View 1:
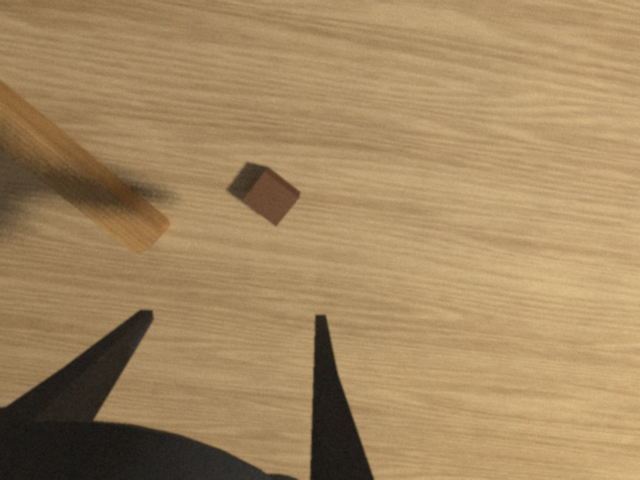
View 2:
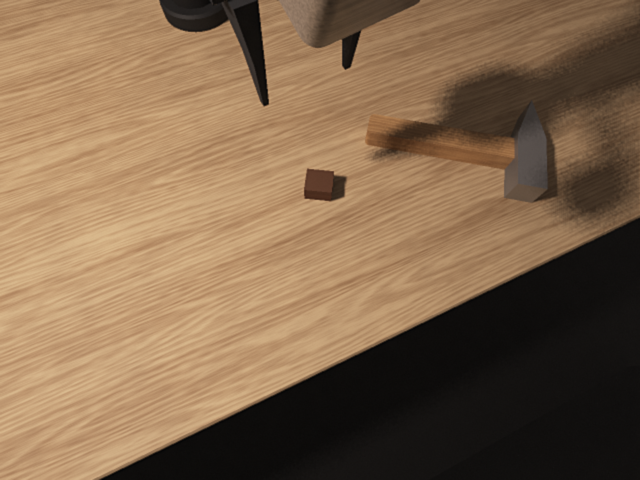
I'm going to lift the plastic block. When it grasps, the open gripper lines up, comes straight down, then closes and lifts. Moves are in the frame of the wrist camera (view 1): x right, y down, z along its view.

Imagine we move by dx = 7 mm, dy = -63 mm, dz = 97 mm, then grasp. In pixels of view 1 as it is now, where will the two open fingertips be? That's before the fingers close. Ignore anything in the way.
(228, 190) and (326, 193)

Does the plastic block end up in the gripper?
Yes
